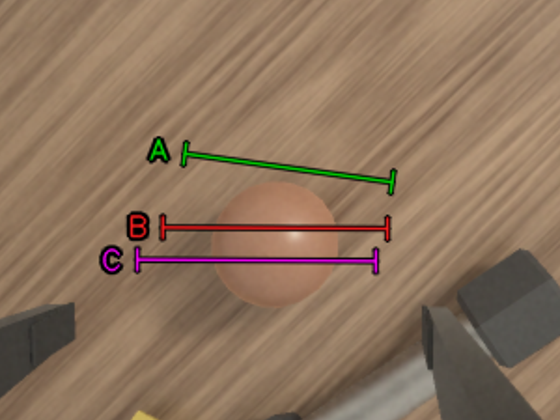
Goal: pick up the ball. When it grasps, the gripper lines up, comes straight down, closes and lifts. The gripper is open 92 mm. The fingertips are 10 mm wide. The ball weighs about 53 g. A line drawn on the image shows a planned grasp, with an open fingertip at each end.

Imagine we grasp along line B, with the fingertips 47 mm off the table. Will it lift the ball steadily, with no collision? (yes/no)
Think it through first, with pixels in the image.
Open fingertips: [162, 227] and [387, 228]
Way in: clear.
The fingers overlap it by 7 mm from their tips.
They meet a corner or a slope.
That's too steep for friction to hold.
Answer: no
